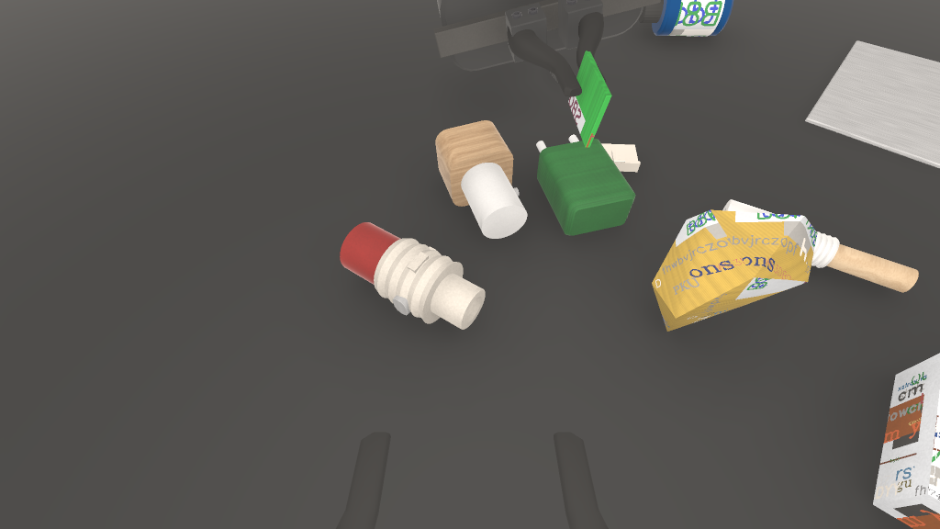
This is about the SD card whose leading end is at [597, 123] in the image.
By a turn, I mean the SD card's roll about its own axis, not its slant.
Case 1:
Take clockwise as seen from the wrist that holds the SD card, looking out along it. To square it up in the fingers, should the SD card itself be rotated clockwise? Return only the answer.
yes
